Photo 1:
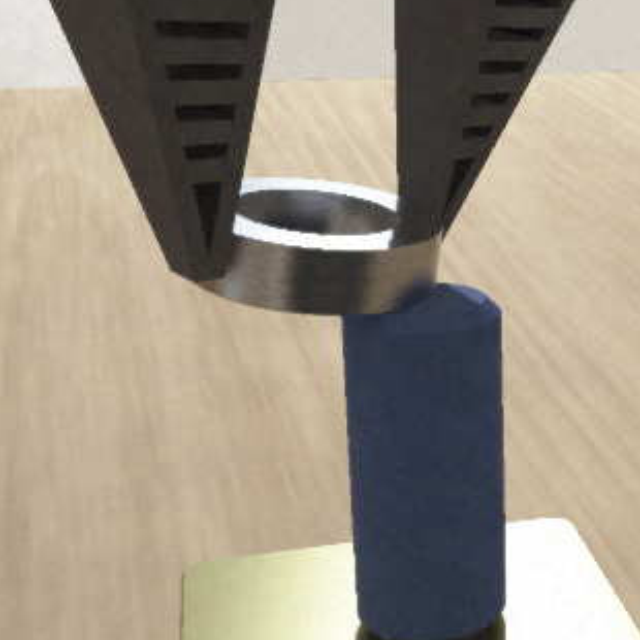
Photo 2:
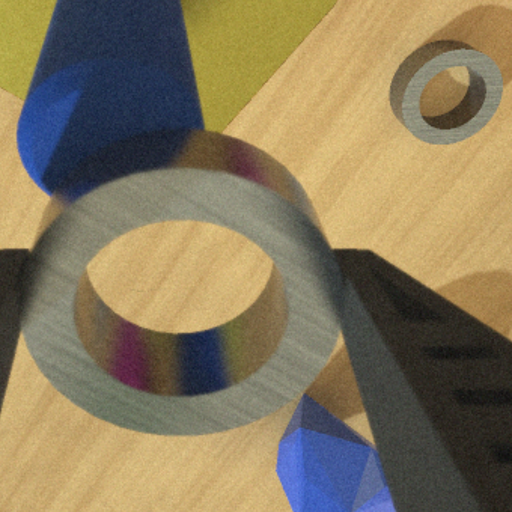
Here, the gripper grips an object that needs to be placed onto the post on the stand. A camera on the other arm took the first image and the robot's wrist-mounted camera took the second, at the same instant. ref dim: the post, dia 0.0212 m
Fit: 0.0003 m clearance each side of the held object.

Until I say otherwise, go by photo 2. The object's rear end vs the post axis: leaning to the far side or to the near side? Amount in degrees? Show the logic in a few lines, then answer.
If it were straight, the object would be seen about 46° from end-on
It's seen about 37° from end-on
Its rear end leans 46 - 37 = 9° to the near side, so its leading end points to the far side
=> Near side, 9°

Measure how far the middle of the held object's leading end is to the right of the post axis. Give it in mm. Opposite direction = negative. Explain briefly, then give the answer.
Leading end at (179, 256), post at (111, 152)
Gap along the axis ≈ 2.6 mm
Pushed straight on, it lands at (177, 240)
Its miss has a component of 63.8 px right
Scale that way ≈ 8.73 px/mm
Offset = 63.8 / 8.73 = 7.3 mm
=> +7.3

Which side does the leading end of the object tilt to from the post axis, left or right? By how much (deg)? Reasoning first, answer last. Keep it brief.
Leading end at (179, 256)
10 mm back along its center line: (181, 321)
If it were straight, that would be at (186, 332)
The difference has a component of 4.6 px left
At about 9.97 px/mm, that's 4.6 / 9.97 = 0.5 mm
Its rear end leans asin(0.5 / 10) = 3° that way, so its leading end points right
=> Right, 3°

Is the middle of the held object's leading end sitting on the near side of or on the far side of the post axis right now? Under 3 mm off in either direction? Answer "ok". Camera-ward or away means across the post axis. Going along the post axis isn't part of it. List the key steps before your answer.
Photo 2: leading end at (179, 256), post at (111, 152)
Photo 1: leading end at (311, 274), post at (421, 298)
Let g be the gap along the axis, d the offset away from photo 2's camera, and s the offset to the right in photo 2
s ≈ 7.3 mm
In photo 2 it looks 11.5 mm out along the axis: 0.59 g + 0.81 d - 0.08 s = 11.5
In photo 1 it looks 3.6 mm out along the axis: 0.97 g + 0.18 d - 0.18 s = 3.6
Solving: g = 2.7 mm, d = 13.0 mm
=> Far side
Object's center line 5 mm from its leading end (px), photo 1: (314, 239)
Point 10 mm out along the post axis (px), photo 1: (419, 225)
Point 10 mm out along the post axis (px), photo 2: (107, 215)
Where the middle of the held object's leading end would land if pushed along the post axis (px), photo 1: (312, 293)
